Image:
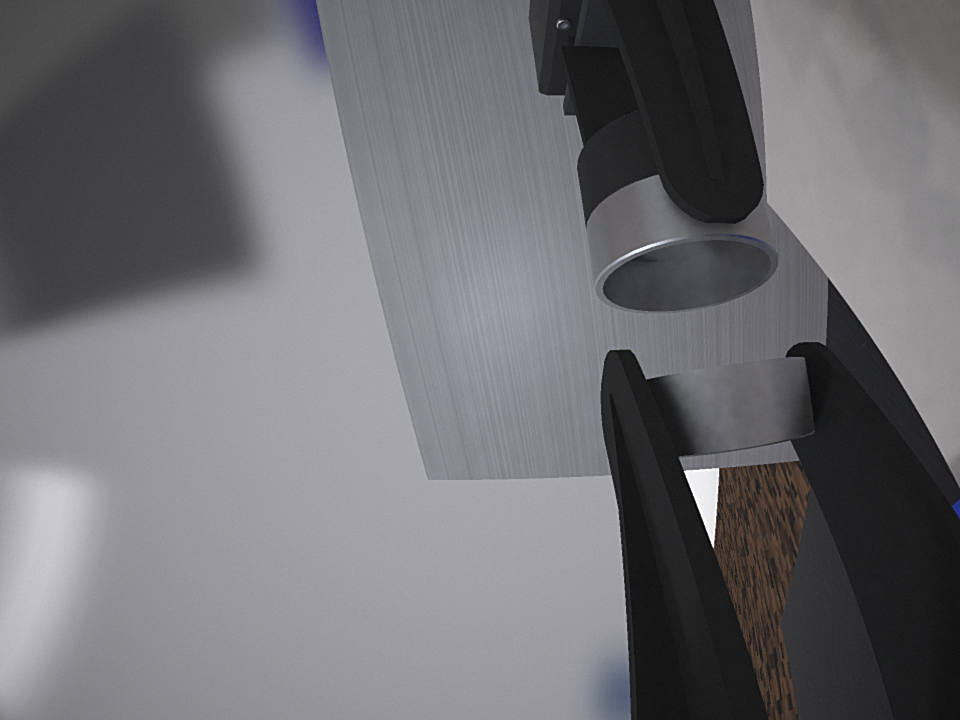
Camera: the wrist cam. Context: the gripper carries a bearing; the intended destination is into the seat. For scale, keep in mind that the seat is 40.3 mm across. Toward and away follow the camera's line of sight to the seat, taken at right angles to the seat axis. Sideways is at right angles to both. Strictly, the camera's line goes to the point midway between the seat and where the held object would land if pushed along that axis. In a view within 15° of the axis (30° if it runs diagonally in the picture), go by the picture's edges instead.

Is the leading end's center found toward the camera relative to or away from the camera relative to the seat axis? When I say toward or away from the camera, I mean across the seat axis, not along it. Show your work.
Leading end at (711, 374), seat at (687, 280)
Gap along the axis ≈ 24.1 mm
Pushed straight in, it lands at (693, 266)
Its miss has a component of 12.7 px toward the camera
Scale that way ≈ 1.7 px/mm
Offset = 12.7 / 1.7 = 7.5 mm
=> toward
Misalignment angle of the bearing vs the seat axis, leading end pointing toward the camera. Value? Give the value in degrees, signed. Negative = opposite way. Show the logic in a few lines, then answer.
If it were straight, the bearing would be seen about 78° from end-on
It's seen about 86° from end-on
Its back end leans 86 - 78 = 8° away from the camera, so its leading end points toward the camera
=> 8
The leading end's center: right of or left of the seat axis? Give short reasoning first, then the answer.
Leading end at (711, 374), seat at (687, 280)
Gap along the axis ≈ 24.1 mm
Pushed straight in, it lands at (693, 266)
Its miss has a component of 8.0 px right
Scale that way ≈ 4.35 px/mm
Offset = 8.0 / 4.35 = 1.8 mm
=> right
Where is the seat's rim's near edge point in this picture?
(679, 243)
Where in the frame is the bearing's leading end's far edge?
(711, 379)
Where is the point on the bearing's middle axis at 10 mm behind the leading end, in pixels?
(718, 423)
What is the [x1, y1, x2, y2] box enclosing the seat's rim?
[603, 240, 770, 311]
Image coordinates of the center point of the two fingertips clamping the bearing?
(705, 367)
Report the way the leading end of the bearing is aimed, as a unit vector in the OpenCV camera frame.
[-0.11, -0.98, 0.15]
